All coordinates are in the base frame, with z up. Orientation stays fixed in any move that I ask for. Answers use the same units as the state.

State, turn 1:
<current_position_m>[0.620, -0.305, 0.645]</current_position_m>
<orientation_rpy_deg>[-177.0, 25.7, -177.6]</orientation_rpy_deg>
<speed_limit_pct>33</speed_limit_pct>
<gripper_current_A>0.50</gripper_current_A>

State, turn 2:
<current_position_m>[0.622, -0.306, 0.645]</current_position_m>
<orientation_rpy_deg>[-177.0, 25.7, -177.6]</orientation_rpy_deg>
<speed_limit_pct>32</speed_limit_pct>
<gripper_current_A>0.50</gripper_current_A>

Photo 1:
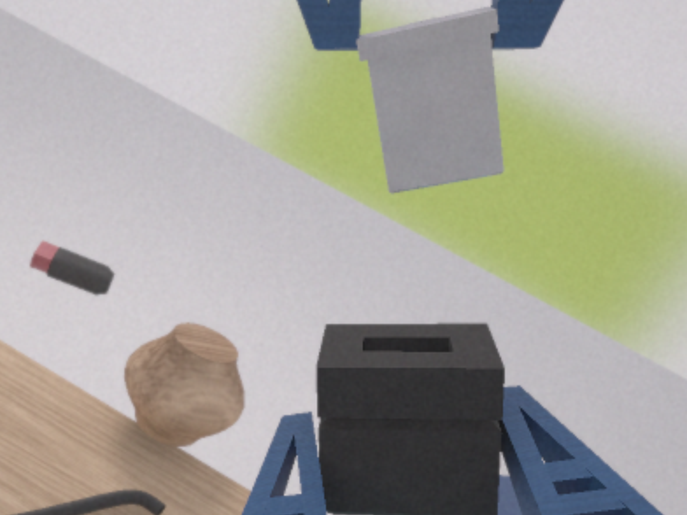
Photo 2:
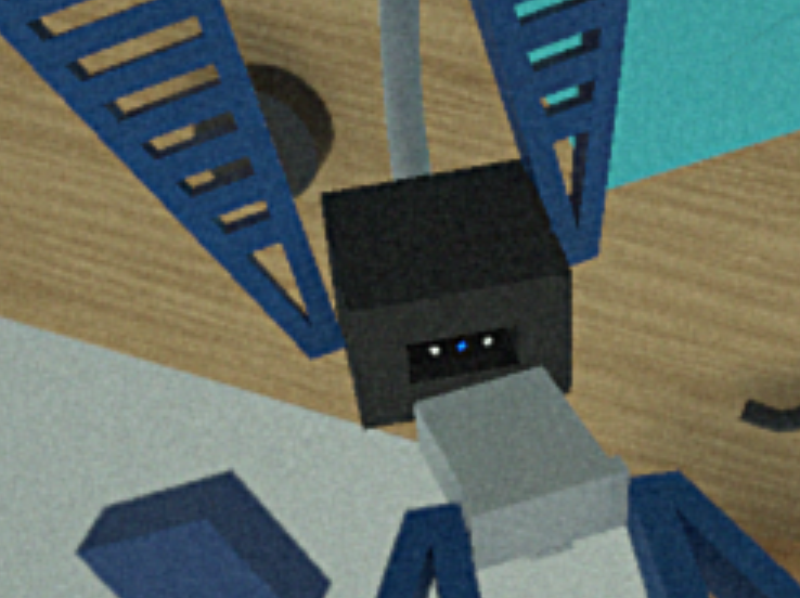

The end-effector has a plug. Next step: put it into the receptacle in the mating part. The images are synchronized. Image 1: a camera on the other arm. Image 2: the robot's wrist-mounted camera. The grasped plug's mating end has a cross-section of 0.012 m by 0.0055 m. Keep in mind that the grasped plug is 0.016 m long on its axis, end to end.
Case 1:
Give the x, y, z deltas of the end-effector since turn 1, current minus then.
[0.002, -0.001, 0.000]
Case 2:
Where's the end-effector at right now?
[0.622, -0.306, 0.645]
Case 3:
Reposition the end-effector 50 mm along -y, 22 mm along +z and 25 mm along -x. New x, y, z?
[0.597, -0.356, 0.667]
